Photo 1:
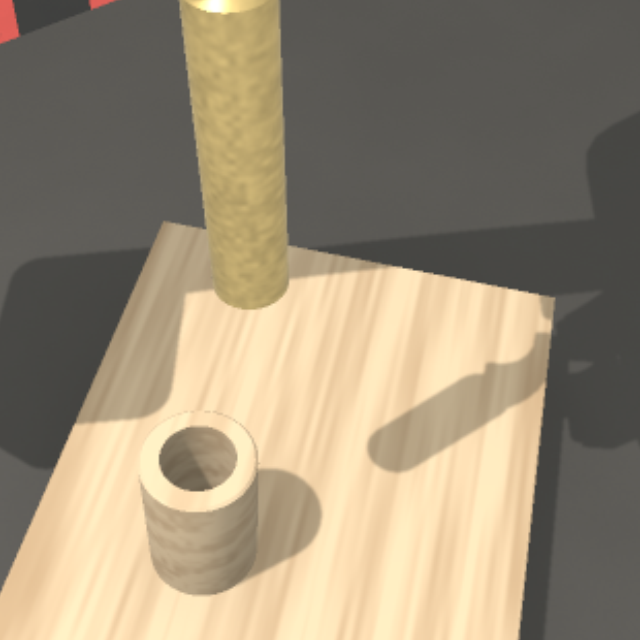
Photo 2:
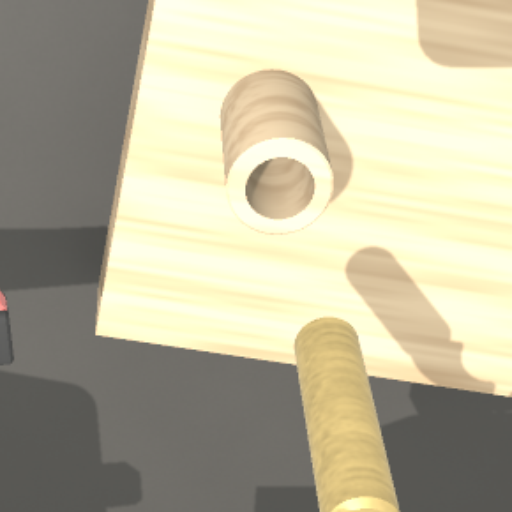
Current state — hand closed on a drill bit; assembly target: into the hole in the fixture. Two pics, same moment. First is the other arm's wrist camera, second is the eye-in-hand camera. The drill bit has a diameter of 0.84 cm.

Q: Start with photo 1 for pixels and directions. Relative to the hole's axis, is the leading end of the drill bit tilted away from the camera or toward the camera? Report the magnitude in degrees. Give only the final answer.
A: 0°
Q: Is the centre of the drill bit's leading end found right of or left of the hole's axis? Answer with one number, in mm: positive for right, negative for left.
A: 7
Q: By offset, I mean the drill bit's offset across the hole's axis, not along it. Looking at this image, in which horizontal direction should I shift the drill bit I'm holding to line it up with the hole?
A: To the left.
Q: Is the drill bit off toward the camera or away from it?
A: away
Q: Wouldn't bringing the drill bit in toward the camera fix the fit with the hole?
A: Yes
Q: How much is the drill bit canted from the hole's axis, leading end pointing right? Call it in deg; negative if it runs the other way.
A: 3
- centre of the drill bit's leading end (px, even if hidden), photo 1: (251, 286)
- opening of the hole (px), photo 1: (198, 458)
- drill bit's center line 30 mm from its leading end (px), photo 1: (233, 57)
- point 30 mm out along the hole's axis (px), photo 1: (188, 305)
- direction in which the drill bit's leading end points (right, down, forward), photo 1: [-0.01, 0.61, 0.79]
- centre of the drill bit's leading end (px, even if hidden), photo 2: (325, 341)
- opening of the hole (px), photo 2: (280, 188)
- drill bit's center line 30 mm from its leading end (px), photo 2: (354, 484)
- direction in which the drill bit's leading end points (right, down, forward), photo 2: [0.00, -0.59, 0.81]
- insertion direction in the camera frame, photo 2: [0.00, -0.63, 0.77]
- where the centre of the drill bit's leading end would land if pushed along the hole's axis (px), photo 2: (305, 228)
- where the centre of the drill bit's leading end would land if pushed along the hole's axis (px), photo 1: (250, 433)
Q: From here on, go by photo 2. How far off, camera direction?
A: 7 mm too far from the camera.
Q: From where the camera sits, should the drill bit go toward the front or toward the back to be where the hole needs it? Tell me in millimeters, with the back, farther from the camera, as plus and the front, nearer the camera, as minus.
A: -7 mm
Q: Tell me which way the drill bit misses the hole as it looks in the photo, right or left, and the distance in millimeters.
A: Right, 3 millimeters
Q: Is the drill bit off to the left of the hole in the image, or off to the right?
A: It's off to the right.
